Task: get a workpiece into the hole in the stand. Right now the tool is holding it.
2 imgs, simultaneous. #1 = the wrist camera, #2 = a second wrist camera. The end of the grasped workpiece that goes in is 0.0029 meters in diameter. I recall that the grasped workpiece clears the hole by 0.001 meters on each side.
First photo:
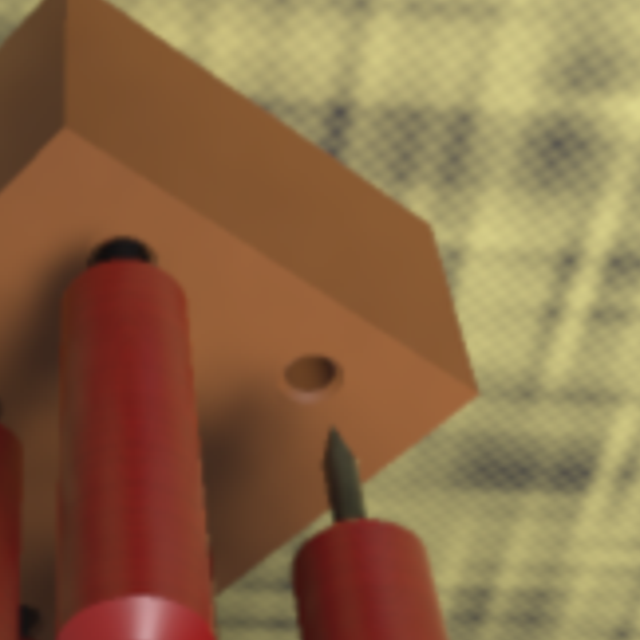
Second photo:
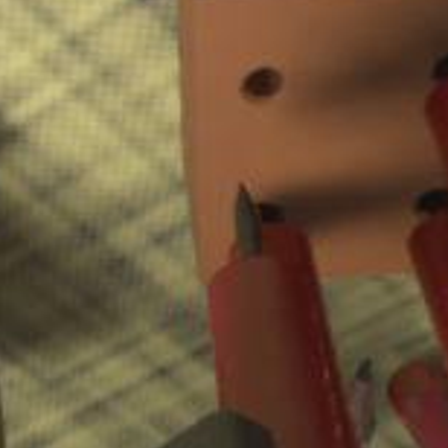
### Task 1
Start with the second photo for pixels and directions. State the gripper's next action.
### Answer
Shift the workpiece 5.1 mm right and 3.0 mm towards the camera. Then slide it straight in.

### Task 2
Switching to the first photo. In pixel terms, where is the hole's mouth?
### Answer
(311, 378)

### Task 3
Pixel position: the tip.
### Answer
(332, 426)

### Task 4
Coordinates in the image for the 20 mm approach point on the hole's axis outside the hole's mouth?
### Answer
(339, 547)

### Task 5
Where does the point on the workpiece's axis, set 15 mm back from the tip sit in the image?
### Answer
(358, 563)

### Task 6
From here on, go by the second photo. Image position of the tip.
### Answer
(240, 183)

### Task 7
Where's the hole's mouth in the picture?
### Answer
(265, 86)

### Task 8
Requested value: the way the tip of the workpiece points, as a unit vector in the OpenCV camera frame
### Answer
[0.00, -0.60, 0.80]

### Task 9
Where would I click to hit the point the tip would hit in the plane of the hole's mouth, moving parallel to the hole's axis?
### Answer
(227, 113)

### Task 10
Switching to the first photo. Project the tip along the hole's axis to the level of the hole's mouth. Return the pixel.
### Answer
(315, 331)
